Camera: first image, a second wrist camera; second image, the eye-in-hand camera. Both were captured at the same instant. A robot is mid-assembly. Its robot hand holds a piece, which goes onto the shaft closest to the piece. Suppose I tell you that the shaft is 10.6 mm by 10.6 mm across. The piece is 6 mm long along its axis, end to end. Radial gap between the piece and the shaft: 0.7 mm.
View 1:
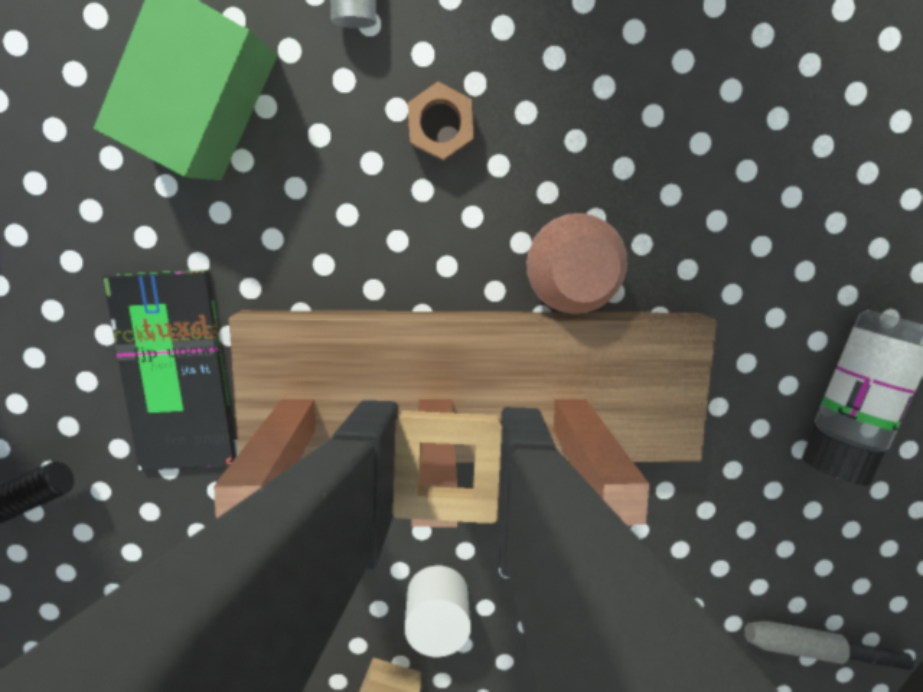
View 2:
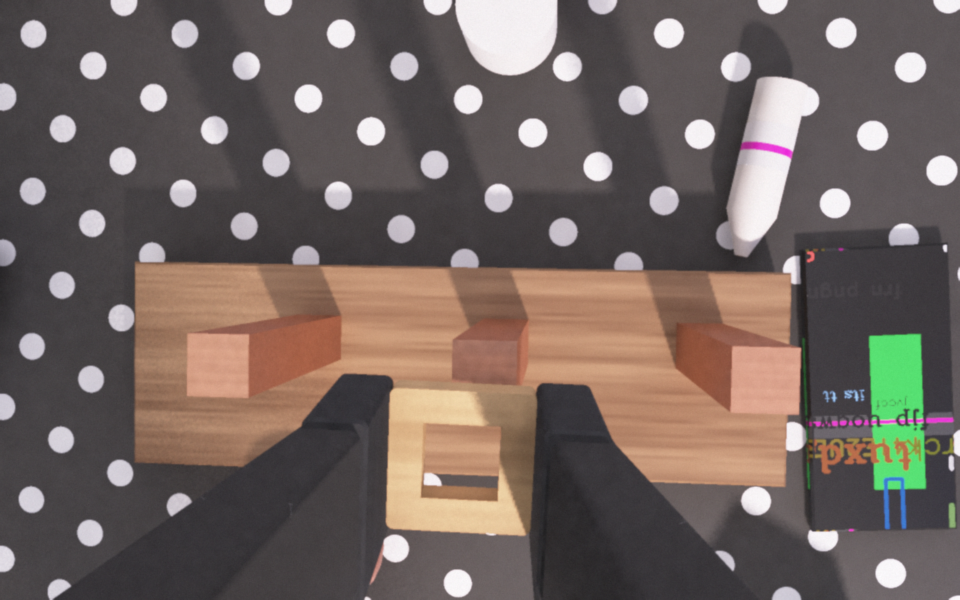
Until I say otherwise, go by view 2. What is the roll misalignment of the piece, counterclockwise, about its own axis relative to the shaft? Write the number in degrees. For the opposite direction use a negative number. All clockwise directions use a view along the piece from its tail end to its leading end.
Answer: -2
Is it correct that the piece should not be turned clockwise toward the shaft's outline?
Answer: Yes
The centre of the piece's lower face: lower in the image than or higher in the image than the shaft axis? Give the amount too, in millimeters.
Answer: 12 mm lower
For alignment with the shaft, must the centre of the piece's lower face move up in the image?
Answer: Yes
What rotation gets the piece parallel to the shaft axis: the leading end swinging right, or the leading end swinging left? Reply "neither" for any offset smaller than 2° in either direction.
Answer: Right
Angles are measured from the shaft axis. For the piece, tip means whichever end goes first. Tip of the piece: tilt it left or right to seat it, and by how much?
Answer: Right by 3°
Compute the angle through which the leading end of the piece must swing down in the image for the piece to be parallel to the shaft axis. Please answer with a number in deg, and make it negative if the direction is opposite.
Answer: 6
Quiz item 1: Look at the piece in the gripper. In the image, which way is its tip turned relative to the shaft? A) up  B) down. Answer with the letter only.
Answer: A
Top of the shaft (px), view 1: (434, 506)
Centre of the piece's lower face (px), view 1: (447, 461)
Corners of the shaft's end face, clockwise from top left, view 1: (411, 485), (457, 484), (456, 526), (411, 526)
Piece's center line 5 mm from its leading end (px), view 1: (446, 469)
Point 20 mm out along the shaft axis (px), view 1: (433, 554)
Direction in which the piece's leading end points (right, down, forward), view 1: [0.02, -0.13, 0.99]
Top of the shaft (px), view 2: (484, 372)
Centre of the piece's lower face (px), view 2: (462, 450)
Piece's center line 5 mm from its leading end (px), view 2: (461, 460)
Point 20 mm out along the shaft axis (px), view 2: (472, 389)
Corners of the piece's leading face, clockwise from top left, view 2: (394, 379), (535, 385), (528, 521), (390, 513)
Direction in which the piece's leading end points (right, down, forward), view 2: [0.02, -0.13, 0.99]
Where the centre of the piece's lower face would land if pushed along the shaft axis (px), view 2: (464, 447)
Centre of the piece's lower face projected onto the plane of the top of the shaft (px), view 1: (447, 456)
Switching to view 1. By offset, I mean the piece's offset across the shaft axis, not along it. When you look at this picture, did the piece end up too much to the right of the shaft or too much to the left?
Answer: right
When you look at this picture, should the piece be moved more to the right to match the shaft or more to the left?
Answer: left
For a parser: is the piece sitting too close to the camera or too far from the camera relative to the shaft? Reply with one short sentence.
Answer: It is too close to the camera.
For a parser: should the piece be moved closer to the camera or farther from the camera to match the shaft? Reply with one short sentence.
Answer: It should be moved farther from the camera.
